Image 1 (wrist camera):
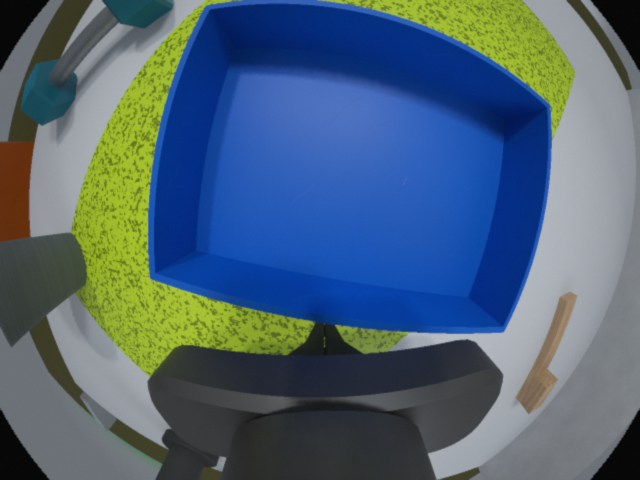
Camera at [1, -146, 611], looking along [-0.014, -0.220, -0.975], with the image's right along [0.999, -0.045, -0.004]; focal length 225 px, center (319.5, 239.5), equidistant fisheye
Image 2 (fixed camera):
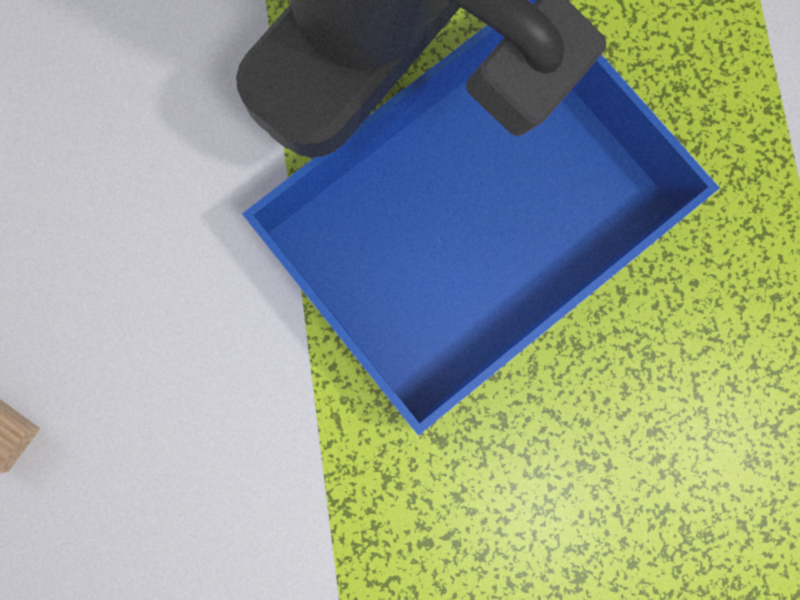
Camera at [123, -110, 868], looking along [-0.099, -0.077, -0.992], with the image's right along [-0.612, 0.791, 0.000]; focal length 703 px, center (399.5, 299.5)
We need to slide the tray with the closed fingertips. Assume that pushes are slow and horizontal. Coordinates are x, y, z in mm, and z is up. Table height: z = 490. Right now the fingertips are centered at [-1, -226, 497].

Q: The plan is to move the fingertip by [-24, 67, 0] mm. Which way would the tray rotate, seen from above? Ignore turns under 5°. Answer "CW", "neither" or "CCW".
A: CW
